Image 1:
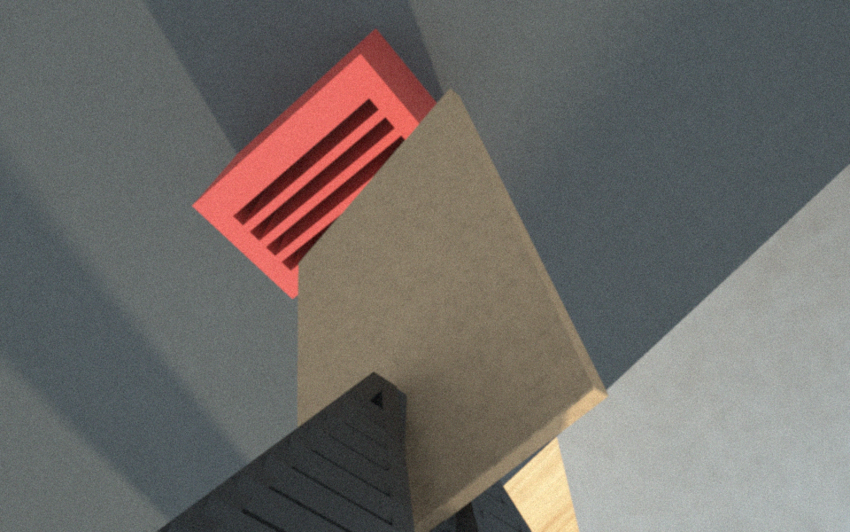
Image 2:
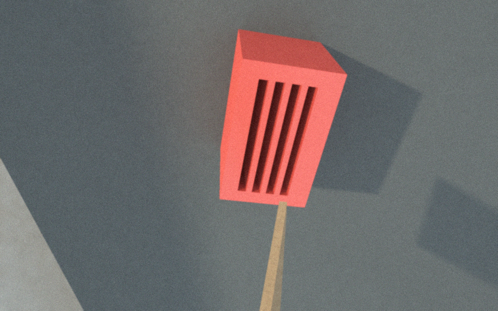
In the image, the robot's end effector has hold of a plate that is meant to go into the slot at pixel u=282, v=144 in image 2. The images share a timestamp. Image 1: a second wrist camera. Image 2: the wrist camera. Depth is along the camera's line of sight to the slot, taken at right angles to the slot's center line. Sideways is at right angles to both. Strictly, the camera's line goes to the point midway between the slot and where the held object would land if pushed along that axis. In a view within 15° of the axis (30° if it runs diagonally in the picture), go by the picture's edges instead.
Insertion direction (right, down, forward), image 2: [-0.06, -0.53, 0.85]
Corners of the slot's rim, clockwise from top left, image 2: [292, 83], [302, 85], [273, 194], [265, 193]
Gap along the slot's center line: 48 mm
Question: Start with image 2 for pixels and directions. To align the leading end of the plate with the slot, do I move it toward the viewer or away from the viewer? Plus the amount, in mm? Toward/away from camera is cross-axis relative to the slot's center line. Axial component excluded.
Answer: Toward, 27 mm
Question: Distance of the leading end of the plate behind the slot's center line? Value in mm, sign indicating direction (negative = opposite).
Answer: 27
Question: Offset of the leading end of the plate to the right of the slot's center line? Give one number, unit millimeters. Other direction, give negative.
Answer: -12
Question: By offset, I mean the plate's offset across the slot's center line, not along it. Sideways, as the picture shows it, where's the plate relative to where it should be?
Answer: Too far left
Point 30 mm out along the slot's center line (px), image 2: [291, 178]
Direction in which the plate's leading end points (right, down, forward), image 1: [-0.15, -0.61, 0.78]
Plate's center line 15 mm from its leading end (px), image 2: [275, 286]
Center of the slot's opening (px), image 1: [319, 182]
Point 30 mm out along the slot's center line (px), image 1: [302, 218]
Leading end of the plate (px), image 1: [373, 185]
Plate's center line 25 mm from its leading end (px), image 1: [383, 242]
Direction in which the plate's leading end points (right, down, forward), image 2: [0.18, -0.51, 0.84]
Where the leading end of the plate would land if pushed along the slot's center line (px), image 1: [386, 130]
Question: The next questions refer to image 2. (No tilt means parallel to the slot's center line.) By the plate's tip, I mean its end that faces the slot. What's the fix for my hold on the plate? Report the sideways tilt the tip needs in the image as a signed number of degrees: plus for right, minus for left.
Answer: -13.1°
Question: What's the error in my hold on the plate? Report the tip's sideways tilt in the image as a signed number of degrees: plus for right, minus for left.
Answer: 13.1°
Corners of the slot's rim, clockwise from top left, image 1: [249, 231], [385, 116], [395, 128], [259, 241]
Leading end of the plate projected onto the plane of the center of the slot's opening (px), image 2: [268, 189]
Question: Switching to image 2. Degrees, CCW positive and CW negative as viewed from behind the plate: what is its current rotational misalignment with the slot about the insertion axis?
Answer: 9.9°
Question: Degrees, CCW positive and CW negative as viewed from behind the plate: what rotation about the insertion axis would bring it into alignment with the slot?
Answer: -9.9°
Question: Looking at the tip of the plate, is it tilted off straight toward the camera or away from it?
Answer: Away
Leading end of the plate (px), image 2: [280, 258]
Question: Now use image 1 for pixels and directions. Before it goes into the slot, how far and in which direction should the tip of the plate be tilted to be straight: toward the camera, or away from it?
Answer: 5.1° away from the camera
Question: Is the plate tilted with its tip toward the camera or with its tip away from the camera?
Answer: It's tilted 5.1° with its tip toward the camera.
